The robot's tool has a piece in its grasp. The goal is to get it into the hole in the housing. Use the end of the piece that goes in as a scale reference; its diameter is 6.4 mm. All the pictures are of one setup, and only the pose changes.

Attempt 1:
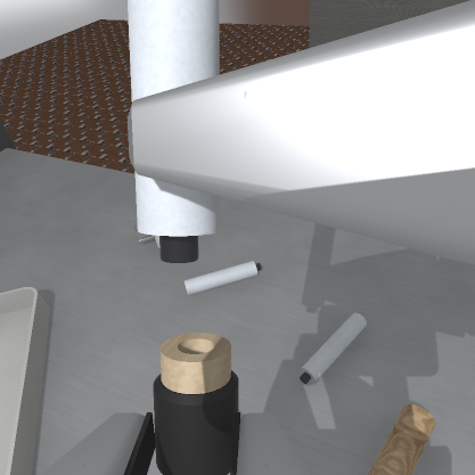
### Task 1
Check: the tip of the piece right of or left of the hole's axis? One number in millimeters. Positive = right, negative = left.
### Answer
-3
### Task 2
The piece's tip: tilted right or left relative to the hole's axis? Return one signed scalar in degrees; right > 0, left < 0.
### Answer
0
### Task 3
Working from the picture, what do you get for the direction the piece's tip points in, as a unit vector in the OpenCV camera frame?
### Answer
[-0.02, 0.97, 0.23]
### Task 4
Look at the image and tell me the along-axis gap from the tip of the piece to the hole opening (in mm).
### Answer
16 mm

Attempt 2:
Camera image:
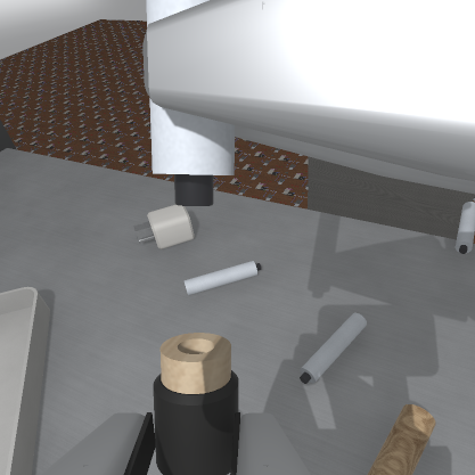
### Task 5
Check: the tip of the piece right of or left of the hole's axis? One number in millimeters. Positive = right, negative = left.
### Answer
0
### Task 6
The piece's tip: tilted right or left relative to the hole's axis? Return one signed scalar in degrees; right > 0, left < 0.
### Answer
0
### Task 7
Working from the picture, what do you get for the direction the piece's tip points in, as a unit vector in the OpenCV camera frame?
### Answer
[-0.02, 0.97, 0.23]
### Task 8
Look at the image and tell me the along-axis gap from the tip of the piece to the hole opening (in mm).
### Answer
26 mm

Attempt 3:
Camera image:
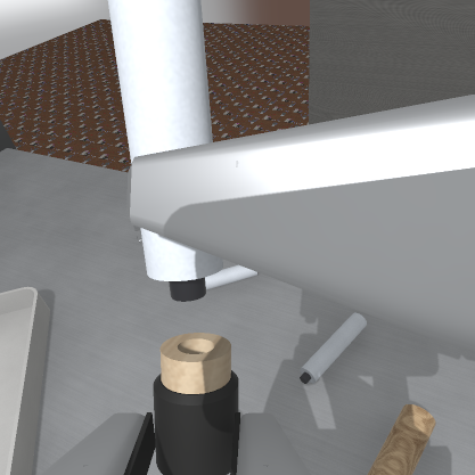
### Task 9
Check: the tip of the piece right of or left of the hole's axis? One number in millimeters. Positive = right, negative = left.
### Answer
-1
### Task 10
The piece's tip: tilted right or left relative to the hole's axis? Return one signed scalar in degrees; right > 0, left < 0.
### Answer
5
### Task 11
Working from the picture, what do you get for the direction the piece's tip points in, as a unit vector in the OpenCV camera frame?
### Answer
[0.06, 0.95, 0.29]
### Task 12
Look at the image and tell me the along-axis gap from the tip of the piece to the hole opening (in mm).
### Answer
9 mm

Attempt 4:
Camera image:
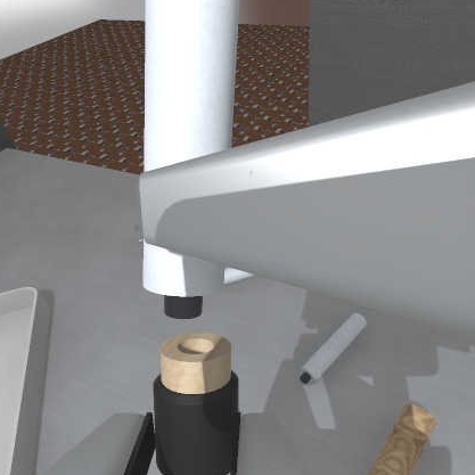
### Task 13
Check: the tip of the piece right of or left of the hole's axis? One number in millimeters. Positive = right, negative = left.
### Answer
-2
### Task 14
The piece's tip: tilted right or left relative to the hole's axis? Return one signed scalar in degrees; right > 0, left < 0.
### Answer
-3
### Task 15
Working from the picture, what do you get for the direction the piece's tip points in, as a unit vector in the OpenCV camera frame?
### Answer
[-0.07, 0.97, 0.22]
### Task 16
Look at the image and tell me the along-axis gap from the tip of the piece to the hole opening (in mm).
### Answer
8 mm

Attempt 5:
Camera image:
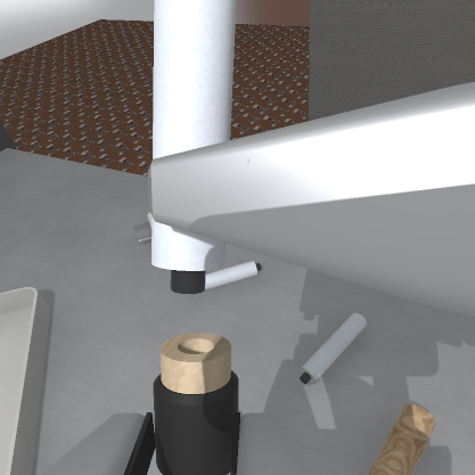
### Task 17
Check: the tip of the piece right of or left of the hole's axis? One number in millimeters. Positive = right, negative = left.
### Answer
-1
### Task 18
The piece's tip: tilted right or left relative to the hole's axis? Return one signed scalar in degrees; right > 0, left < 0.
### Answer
-2
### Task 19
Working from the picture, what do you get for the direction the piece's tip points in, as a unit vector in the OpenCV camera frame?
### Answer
[-0.06, 0.98, 0.18]
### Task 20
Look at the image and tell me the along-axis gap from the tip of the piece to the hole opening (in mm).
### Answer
9 mm
